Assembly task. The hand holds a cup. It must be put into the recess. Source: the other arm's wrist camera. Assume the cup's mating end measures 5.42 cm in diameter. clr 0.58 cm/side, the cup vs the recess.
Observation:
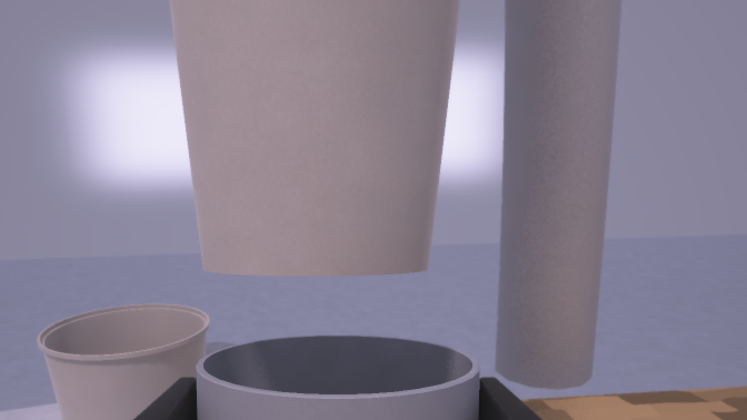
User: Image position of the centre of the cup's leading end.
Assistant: [316, 268]
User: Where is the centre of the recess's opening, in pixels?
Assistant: [337, 358]
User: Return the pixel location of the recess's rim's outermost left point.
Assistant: [206, 359]
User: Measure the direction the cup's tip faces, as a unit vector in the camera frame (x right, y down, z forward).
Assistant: [0.00, 1.00, 0.08]
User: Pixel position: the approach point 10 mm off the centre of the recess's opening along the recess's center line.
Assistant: [337, 319]
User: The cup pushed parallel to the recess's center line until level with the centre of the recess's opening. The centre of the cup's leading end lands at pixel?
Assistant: [316, 359]
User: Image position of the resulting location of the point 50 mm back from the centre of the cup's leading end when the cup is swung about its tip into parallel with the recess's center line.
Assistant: [316, 58]
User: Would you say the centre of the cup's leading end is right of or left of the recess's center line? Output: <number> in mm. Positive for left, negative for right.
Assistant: +5
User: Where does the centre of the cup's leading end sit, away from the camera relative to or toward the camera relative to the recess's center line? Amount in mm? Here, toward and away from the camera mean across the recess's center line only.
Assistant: toward, 1 mm
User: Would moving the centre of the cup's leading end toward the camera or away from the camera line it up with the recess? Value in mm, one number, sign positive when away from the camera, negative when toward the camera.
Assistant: +1
